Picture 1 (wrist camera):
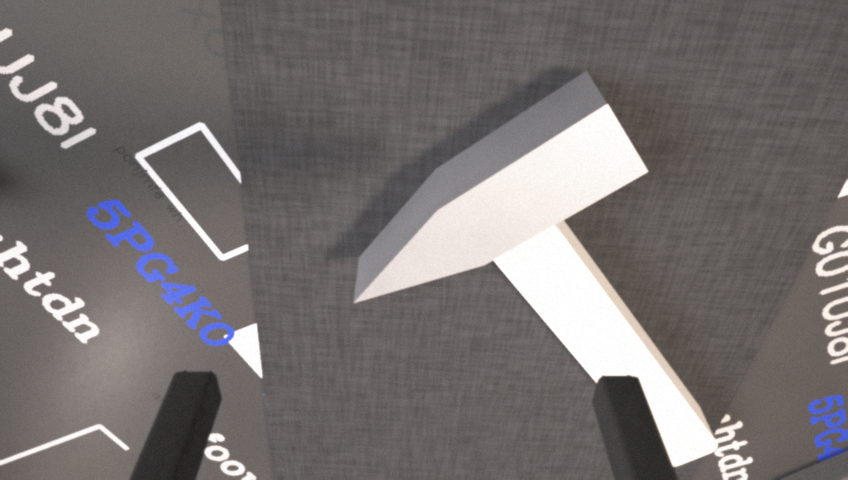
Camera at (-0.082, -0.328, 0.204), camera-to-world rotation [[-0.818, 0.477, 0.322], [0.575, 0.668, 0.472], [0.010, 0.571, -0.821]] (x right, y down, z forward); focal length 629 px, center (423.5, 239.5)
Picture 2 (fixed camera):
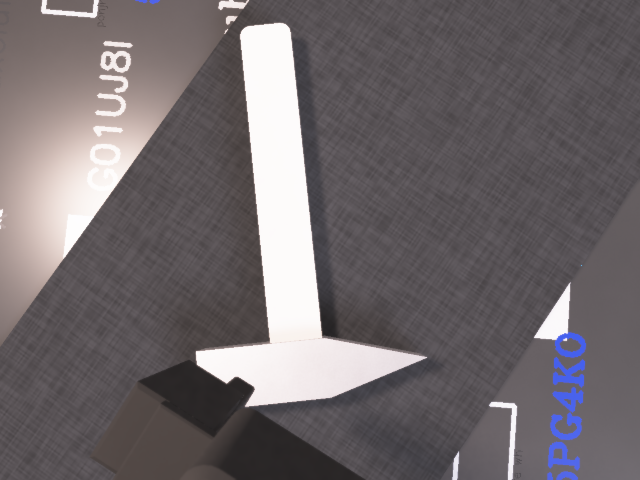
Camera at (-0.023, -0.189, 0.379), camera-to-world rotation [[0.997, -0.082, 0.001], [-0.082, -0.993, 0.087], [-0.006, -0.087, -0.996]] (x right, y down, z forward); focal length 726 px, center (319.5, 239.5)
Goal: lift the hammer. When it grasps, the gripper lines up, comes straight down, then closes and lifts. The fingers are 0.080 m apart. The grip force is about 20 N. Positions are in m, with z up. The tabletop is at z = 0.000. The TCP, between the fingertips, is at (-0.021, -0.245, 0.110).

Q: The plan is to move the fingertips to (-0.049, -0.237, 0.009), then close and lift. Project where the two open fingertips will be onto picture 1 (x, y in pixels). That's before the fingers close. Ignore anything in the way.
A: (374, 134) and (609, 138)

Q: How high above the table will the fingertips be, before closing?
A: 0.009 m

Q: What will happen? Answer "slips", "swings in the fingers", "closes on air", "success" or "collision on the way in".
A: collision on the way in
